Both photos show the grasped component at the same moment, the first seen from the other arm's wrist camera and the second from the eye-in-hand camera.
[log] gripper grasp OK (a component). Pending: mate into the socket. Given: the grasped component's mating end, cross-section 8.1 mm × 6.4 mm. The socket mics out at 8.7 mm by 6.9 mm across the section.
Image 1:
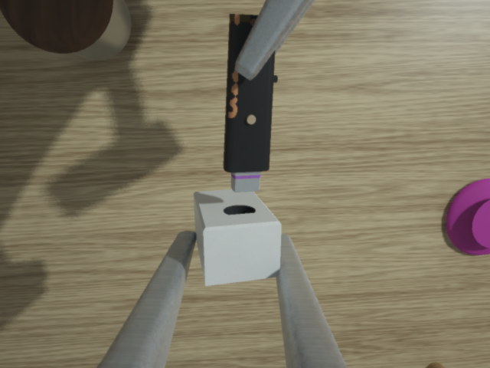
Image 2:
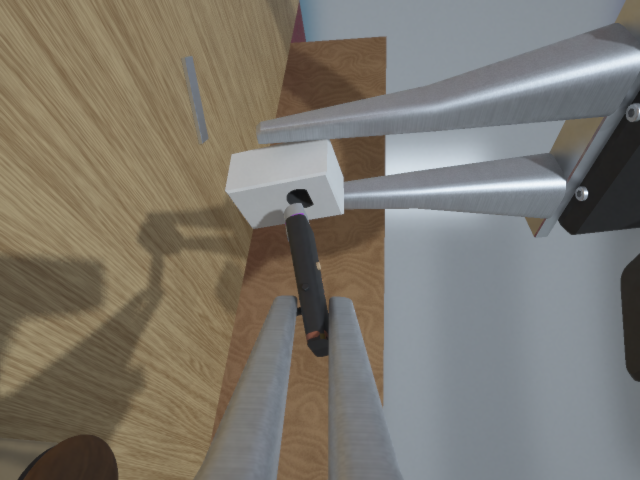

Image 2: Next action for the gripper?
Swing the component's back end 10 degrees left and 4 degrees to the far side, pivoting on its tip. Shift the component 1.0 mm right and 1.5 mm to the far side. Then guide it straight in.
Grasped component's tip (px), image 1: (245, 188)
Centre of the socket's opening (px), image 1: (239, 210)
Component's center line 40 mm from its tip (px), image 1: (252, 30)
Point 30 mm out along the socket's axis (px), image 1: (239, 101)
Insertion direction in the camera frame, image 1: [0.00, 0.96, 0.29]
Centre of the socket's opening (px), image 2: (301, 198)
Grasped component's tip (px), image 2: (297, 211)
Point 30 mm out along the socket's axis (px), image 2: (296, 285)
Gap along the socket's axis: 6.3 mm
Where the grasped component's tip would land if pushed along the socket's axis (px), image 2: (298, 195)
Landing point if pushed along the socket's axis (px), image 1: (245, 209)
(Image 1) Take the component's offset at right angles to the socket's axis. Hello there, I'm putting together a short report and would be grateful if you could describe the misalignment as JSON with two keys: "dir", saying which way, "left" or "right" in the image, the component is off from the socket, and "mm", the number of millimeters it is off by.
{"dir": "right", "mm": 1.6}
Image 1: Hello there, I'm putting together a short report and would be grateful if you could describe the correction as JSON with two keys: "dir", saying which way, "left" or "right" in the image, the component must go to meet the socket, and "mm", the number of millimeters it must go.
{"dir": "left", "mm": 1.6}
